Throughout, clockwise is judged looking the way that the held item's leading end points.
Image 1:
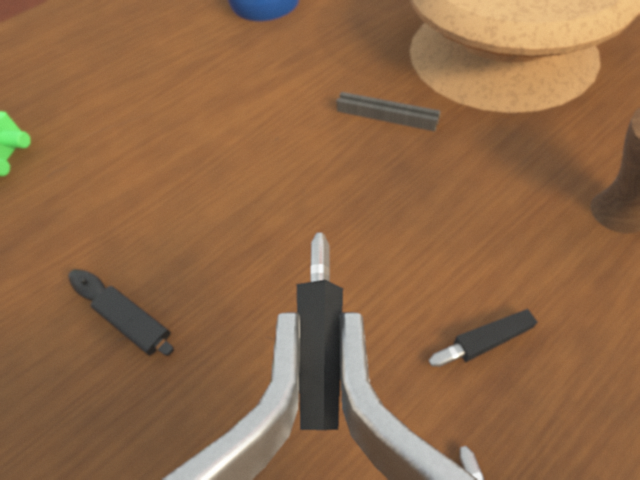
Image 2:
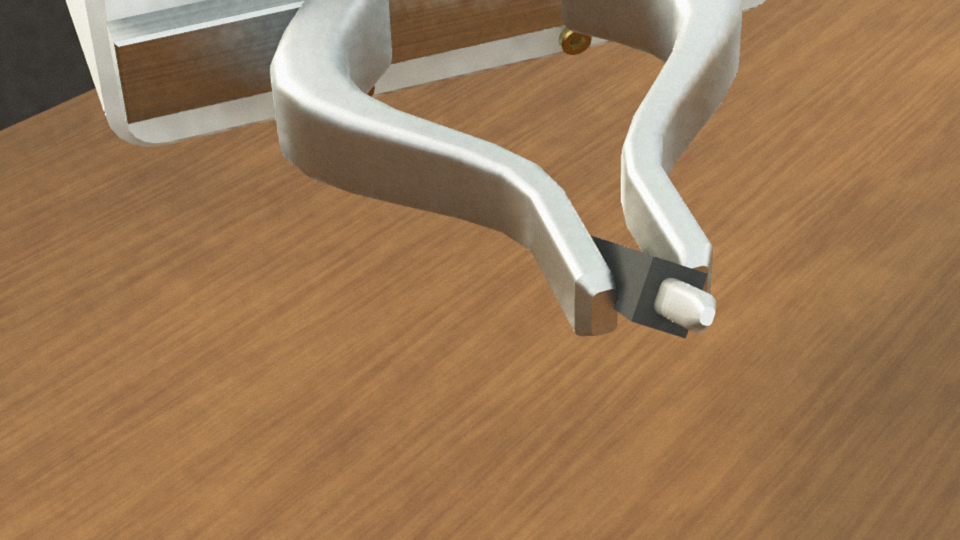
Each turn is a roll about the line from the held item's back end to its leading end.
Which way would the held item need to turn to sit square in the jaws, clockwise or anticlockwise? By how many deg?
31 deg clockwise

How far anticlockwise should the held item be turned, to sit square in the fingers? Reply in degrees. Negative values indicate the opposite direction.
-31
